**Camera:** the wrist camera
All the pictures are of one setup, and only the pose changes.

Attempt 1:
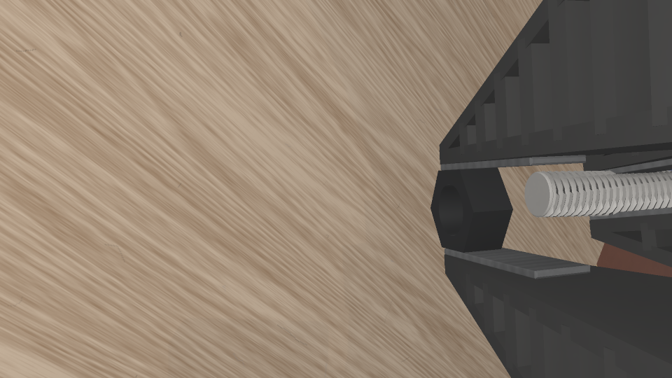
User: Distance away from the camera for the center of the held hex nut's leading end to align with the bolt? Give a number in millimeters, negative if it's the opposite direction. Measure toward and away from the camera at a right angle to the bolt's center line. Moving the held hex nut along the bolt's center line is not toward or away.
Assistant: 1
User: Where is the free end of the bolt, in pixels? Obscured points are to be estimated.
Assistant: (536, 194)
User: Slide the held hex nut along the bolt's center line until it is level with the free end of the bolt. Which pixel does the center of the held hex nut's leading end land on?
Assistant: (538, 206)
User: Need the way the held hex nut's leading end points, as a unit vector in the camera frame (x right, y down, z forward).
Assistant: [0.96, -0.05, 0.26]
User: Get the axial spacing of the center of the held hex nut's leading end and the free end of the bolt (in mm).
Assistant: 12

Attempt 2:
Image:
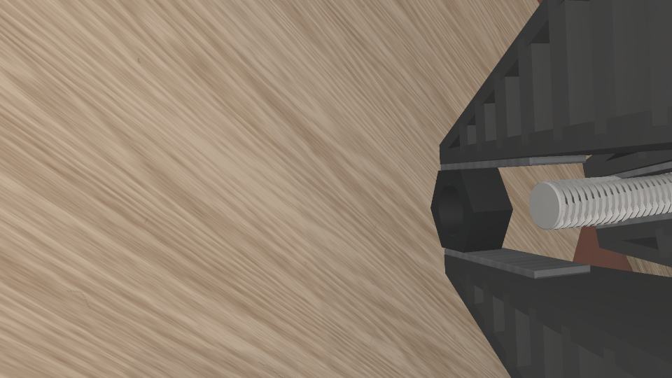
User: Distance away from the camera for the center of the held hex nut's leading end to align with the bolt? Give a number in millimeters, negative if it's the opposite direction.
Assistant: -6
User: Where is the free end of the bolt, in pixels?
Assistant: (543, 205)
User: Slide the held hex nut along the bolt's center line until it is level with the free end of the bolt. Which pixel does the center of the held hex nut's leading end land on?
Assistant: (523, 204)
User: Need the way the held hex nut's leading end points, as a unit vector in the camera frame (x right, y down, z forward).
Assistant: [0.96, -0.05, 0.26]
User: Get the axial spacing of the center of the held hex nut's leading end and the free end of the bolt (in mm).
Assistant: 8
